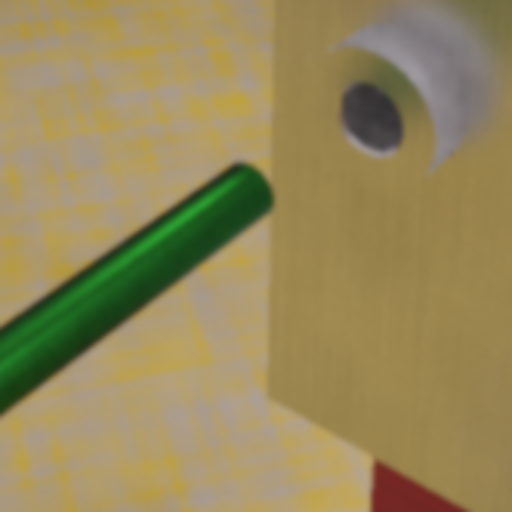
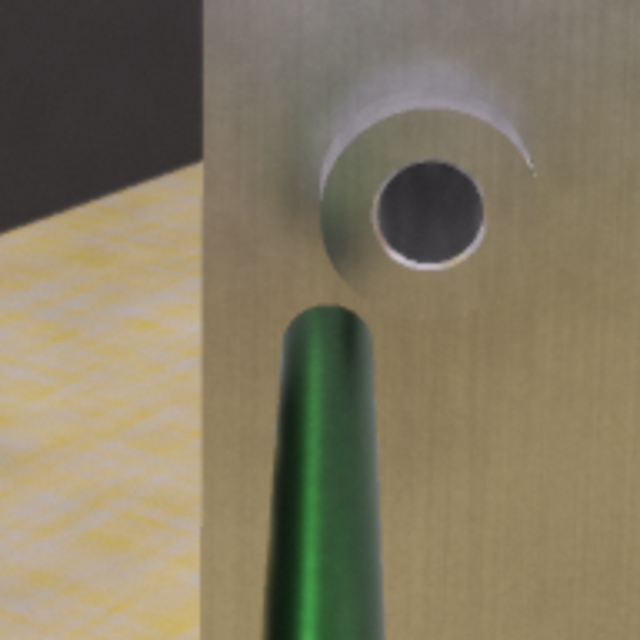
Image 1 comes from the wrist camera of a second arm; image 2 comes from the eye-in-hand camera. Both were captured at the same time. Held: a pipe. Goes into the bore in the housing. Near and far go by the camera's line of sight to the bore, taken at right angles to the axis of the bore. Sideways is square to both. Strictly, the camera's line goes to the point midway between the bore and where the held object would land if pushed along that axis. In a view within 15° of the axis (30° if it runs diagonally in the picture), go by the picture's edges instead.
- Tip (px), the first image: (249, 189)
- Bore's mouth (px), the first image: (369, 119)
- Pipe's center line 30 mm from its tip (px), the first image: (52, 333)
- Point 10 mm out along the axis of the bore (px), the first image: (315, 160)
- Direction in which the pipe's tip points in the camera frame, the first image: [0.58, -0.36, 0.73]
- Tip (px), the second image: (327, 348)
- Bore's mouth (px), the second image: (430, 214)
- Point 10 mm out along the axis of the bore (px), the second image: (435, 256)
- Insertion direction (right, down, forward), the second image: [-0.07, -0.19, 0.98]
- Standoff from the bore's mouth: 11.0 mm
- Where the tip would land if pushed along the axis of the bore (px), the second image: (328, 297)
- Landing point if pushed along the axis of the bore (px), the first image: (309, 145)

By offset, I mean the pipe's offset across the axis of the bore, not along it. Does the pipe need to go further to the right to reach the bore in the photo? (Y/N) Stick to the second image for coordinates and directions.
Y

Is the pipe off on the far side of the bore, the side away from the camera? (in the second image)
Yes

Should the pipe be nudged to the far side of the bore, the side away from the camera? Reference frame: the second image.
No

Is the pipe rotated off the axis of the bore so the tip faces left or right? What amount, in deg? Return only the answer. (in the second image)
Left, 0.1 deg

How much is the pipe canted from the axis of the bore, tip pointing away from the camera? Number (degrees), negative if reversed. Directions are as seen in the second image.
0.6
